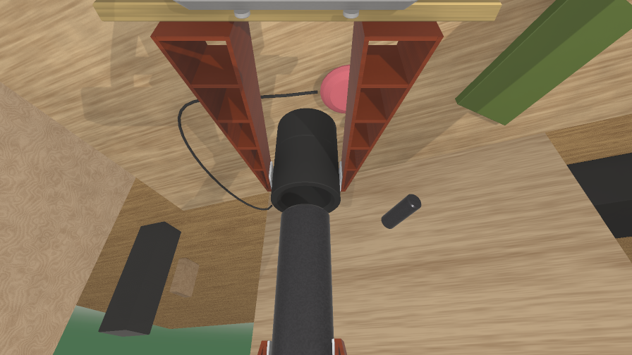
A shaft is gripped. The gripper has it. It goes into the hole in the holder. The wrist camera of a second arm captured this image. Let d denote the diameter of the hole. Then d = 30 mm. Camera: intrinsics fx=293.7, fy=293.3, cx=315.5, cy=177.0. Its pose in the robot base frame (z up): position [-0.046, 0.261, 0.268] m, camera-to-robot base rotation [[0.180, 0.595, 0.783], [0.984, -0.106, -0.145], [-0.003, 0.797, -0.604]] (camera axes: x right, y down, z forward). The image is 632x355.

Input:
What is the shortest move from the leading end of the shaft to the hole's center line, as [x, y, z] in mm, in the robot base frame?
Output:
[0.1, 0.0, 0.0]
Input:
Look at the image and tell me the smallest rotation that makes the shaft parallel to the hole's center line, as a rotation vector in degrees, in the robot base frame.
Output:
[0, 0, 0]
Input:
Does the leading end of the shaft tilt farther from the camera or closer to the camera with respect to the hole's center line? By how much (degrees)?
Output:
0°
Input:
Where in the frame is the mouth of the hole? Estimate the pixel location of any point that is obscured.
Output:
[305, 201]
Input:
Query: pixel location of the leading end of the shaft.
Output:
[305, 214]
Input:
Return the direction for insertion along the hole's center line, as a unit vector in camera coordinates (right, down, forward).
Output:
[0.00, -0.82, 0.57]
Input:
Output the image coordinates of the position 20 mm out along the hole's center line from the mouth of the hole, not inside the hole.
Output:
[305, 233]
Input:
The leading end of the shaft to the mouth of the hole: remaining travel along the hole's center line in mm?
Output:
8 mm
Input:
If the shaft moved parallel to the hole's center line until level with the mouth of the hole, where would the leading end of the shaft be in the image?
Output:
[305, 201]
